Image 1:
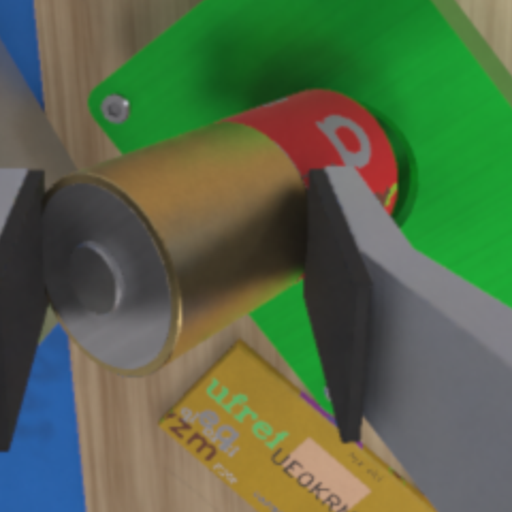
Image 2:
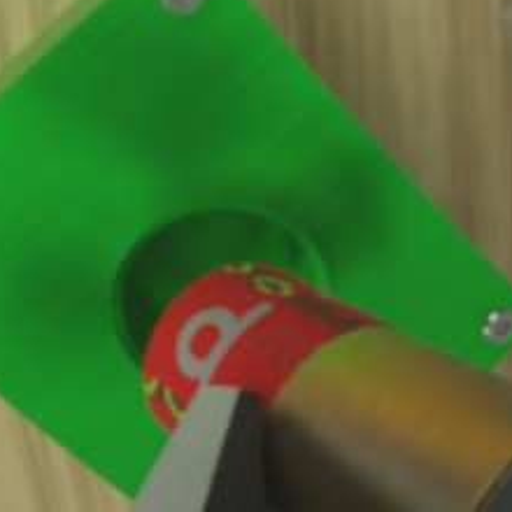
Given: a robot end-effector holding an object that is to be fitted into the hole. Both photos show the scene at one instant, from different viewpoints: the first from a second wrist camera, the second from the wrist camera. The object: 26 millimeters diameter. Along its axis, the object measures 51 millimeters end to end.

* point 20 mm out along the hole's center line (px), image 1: (312, 225)
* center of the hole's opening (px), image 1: (332, 176)
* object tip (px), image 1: (328, 166)
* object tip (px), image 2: (231, 355)
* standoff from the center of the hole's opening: 6.5 mm
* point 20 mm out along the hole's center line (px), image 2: (249, 376)
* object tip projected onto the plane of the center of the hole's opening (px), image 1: (333, 153)
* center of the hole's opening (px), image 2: (222, 304)
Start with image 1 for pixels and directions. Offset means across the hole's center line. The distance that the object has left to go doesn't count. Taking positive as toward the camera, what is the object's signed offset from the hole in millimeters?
+4.2 mm
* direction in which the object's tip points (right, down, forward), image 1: [0.63, -0.20, 0.75]
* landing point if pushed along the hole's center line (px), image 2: (223, 333)
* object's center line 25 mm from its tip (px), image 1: (231, 213)
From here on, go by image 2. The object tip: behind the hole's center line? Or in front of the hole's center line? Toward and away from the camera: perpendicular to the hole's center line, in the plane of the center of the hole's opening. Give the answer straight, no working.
behind
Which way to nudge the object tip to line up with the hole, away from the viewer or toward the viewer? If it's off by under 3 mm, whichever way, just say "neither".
toward
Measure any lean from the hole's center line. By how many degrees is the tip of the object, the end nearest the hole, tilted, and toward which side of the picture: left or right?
23° to the left
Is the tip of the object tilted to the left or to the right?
The tip is tilted to the left.
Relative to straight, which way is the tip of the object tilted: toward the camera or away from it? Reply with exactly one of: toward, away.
toward
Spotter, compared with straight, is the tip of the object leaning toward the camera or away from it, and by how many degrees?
Toward the camera, 7°
